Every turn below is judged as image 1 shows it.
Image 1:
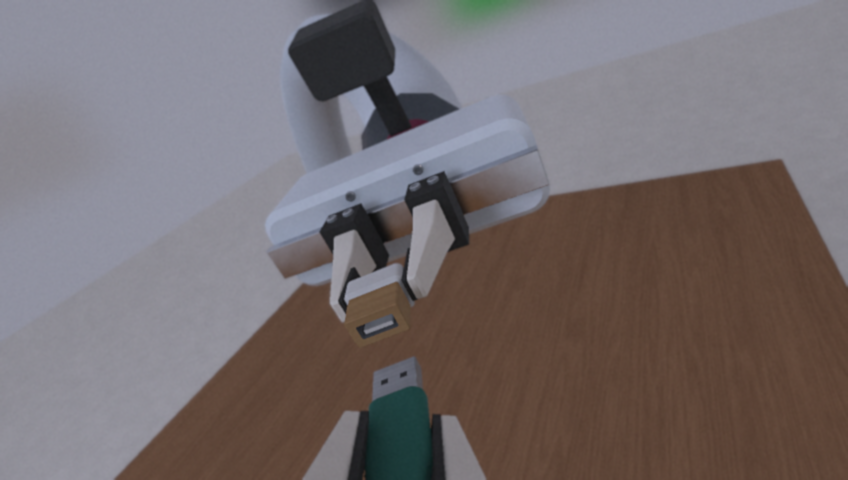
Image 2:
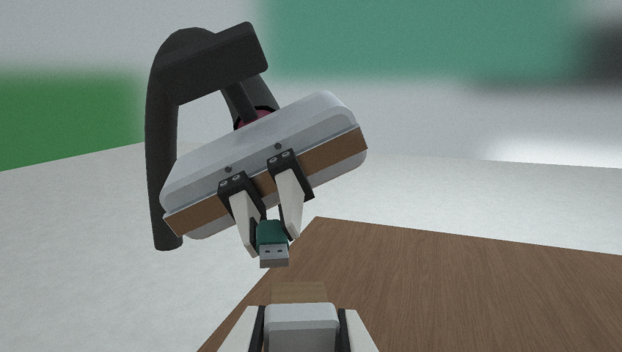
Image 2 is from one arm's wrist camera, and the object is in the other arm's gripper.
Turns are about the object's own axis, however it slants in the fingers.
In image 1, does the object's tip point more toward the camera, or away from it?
Away
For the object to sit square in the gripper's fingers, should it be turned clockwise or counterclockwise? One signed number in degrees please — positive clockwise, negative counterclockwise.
26.5
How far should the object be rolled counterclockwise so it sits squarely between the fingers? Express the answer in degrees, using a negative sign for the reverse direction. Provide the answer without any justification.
-26.5
